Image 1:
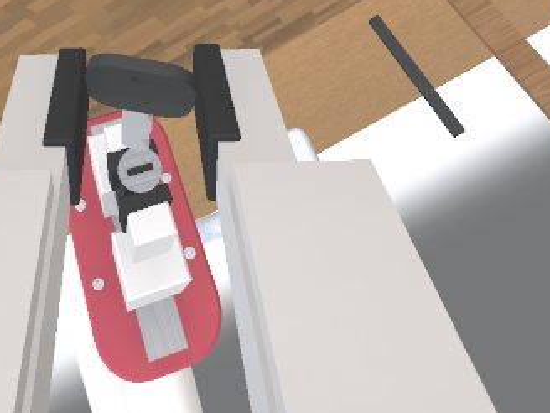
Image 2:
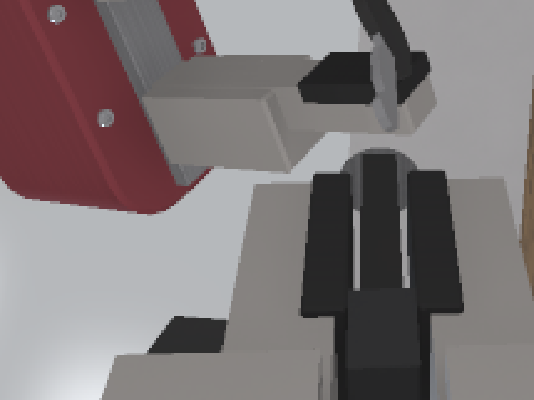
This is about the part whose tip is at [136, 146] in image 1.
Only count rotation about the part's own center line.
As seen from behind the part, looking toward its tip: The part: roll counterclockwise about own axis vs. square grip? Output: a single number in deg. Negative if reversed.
-12

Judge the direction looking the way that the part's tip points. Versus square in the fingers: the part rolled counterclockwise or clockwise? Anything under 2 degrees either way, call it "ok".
clockwise

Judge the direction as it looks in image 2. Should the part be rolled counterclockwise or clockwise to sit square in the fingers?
clockwise

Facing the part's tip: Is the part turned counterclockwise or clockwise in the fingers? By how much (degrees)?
12 degrees counterclockwise
